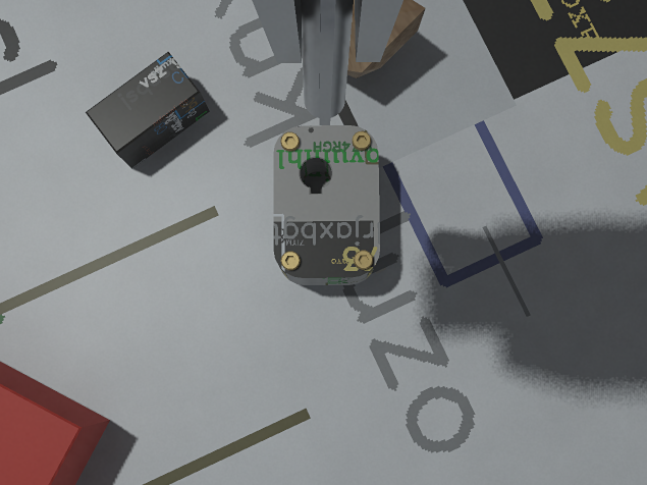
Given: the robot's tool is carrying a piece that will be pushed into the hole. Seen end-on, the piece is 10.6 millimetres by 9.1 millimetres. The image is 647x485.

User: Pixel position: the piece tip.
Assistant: (324, 99)
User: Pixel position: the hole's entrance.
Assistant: (316, 173)
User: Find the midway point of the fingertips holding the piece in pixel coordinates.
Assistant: (328, 26)
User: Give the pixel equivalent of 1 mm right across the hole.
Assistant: 3.1
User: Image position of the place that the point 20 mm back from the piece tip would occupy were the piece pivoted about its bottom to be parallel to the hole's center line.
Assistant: (323, 66)
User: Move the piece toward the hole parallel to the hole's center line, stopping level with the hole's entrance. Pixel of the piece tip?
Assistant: (326, 182)
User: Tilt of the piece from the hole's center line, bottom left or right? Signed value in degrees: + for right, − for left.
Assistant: -1
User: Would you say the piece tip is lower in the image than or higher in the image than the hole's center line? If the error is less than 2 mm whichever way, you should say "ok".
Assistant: Lower
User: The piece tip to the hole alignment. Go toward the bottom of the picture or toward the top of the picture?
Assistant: Up
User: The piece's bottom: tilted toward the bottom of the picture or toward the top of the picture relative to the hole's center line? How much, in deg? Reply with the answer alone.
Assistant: 5° down
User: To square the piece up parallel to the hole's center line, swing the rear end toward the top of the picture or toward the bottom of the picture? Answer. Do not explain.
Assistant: Down
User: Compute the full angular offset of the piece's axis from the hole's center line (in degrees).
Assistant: 5
